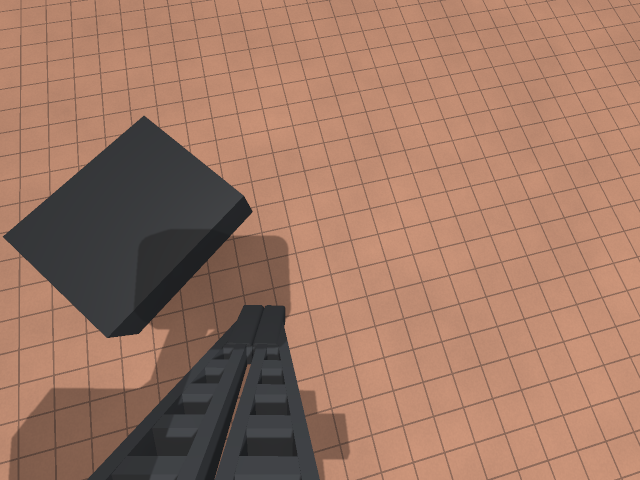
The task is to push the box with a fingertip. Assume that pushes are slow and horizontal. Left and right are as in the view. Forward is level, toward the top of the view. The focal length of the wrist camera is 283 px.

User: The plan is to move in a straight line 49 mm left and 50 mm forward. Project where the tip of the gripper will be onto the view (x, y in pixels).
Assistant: (160, 198)

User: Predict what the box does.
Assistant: It slides, and turns counterclockwise by about 25° (seen from above).

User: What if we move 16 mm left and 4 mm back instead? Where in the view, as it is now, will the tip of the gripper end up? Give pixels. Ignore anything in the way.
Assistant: (224, 324)

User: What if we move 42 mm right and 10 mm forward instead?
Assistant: (365, 290)

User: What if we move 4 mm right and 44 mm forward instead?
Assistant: (277, 213)

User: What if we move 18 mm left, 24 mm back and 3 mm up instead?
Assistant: (211, 378)
